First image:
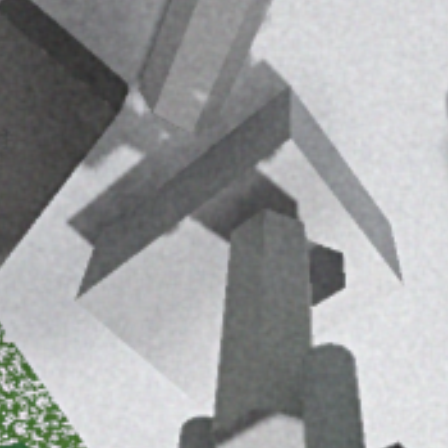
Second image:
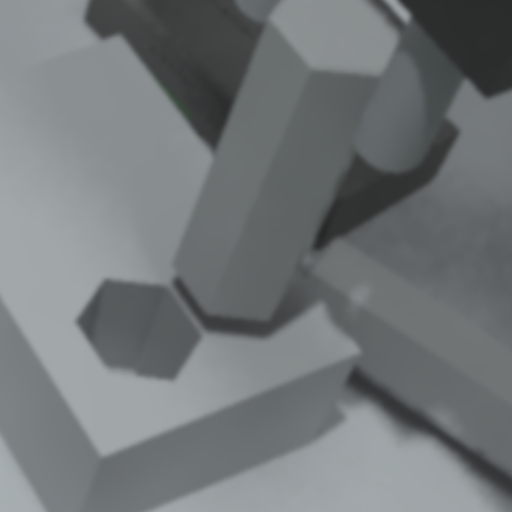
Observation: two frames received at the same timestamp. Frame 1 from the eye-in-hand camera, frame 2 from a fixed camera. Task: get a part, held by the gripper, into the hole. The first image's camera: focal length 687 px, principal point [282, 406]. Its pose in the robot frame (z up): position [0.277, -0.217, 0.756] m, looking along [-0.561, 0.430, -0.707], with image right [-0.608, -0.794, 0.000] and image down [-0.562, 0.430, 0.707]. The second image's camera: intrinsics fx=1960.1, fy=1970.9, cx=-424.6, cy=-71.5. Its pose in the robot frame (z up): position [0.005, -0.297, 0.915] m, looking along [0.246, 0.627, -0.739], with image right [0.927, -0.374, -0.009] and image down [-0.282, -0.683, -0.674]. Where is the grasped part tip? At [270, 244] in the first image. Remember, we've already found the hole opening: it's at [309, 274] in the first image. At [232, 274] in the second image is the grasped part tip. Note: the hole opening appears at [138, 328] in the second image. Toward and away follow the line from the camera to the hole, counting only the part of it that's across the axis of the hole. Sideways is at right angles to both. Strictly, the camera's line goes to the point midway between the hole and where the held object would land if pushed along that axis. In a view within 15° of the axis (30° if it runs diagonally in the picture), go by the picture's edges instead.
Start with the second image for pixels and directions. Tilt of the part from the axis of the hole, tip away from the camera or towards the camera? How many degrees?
0°
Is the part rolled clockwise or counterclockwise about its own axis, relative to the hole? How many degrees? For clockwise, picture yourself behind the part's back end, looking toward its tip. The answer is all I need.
0°
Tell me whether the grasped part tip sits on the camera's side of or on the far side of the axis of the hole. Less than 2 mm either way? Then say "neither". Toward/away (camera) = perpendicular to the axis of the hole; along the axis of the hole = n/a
Far side
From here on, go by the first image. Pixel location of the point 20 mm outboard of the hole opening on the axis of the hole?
[311, 314]
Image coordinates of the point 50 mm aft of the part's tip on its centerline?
[268, 364]
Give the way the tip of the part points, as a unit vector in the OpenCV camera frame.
[0.00, -0.71, 0.71]
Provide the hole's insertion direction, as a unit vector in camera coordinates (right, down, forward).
[0.00, -0.71, 0.71]
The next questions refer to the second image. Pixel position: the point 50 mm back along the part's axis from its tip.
[300, 117]
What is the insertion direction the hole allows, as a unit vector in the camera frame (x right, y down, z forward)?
[0.01, 0.67, 0.74]
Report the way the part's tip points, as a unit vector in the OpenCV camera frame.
[0.01, 0.67, 0.74]
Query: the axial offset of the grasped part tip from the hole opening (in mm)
8.1 mm
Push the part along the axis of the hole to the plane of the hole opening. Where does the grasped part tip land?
[222, 296]
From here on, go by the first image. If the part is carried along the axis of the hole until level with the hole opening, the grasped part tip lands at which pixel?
[271, 229]
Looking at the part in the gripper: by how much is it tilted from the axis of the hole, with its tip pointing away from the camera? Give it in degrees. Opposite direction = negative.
0
